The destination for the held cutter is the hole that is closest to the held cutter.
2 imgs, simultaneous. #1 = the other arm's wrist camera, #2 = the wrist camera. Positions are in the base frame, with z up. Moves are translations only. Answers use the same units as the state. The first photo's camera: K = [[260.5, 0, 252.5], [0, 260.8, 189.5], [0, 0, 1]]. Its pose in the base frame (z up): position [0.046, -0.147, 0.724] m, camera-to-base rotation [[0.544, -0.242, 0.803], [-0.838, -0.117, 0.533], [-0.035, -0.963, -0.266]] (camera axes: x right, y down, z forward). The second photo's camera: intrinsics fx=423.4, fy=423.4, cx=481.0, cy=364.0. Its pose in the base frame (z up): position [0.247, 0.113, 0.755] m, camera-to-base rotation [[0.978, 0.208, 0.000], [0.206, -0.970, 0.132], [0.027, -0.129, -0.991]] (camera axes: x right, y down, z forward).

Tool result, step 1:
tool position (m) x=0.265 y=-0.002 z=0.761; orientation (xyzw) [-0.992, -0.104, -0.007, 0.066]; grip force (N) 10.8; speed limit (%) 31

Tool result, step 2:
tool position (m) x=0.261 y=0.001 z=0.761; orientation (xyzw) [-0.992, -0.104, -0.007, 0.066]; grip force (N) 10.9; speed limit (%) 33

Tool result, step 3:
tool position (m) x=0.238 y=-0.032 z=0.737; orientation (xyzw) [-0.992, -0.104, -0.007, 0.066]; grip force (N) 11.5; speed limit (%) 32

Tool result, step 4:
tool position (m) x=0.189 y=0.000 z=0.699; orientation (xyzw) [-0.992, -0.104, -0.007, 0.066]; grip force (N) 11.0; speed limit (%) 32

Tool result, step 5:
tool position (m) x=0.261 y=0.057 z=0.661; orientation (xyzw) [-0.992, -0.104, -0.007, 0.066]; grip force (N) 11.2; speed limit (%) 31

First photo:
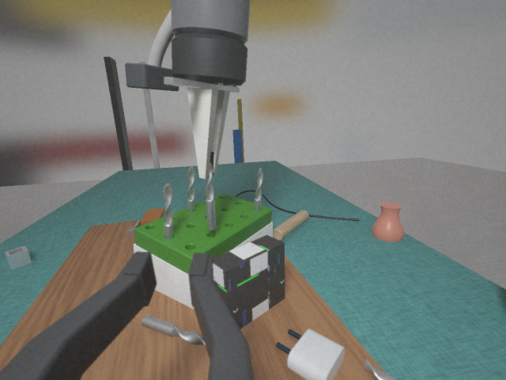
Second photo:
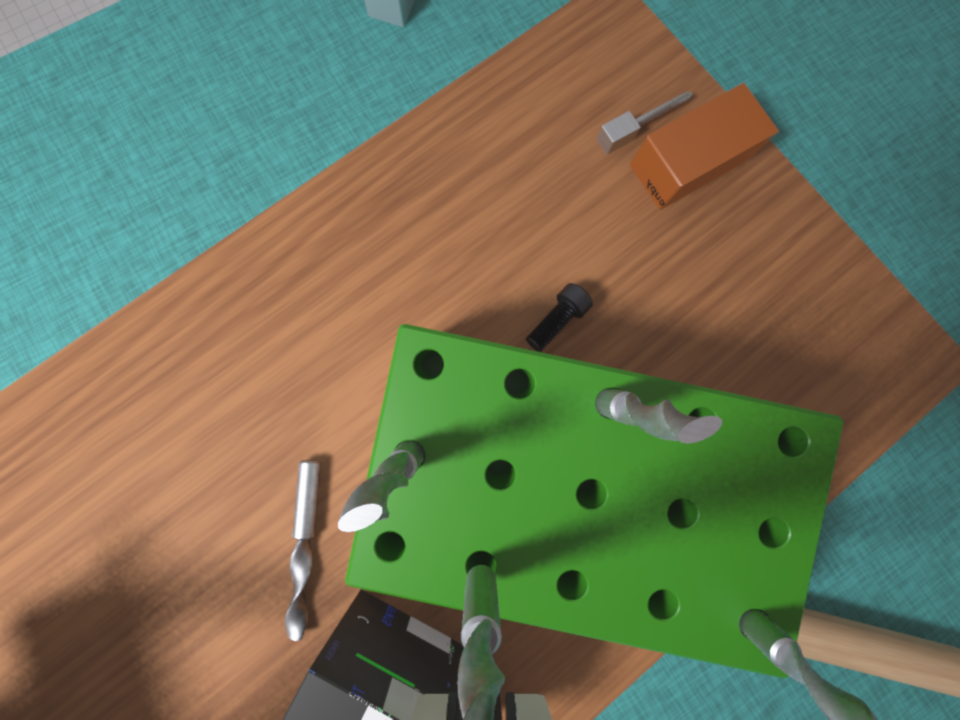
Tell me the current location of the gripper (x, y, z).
x=0.261 y=0.057 z=0.661
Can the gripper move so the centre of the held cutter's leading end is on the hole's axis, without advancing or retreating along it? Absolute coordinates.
x=0.261 y=0.058 z=0.661
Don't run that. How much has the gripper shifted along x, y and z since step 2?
x=0.000 y=0.056 z=-0.100
